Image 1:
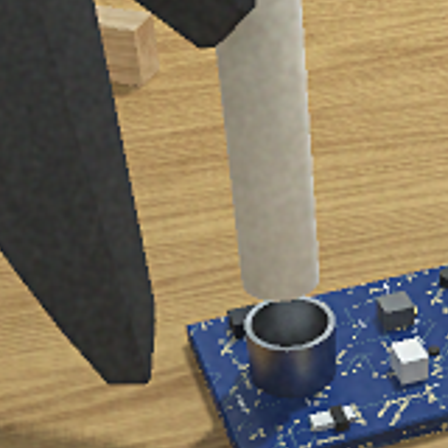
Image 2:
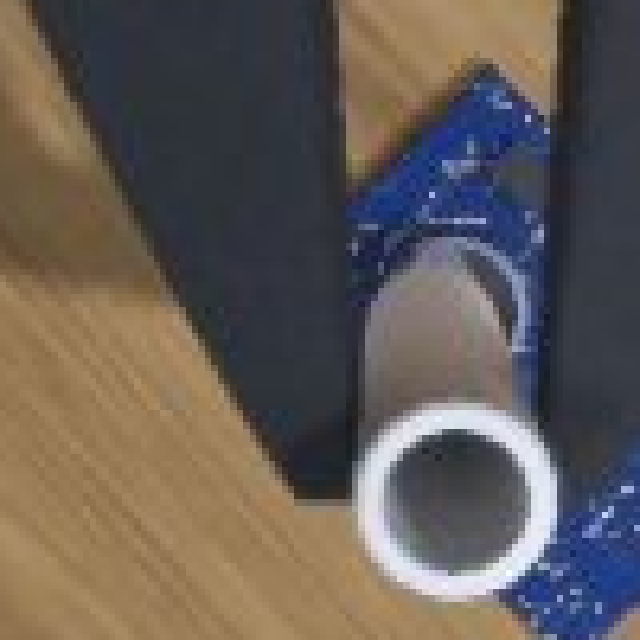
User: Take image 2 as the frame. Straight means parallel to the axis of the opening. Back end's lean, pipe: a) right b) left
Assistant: a
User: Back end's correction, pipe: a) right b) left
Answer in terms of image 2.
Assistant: b
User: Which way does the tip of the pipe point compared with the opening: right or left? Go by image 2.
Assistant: Left
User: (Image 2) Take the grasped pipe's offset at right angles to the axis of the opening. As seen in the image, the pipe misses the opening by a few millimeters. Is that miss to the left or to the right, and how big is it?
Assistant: To the left, 2.9 mm
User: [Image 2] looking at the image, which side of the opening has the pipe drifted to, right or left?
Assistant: left
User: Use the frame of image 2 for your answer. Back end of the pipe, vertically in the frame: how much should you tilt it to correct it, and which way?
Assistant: 2°, down
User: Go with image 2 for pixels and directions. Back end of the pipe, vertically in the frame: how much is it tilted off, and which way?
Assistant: 2°, up
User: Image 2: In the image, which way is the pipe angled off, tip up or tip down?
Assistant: Tip down
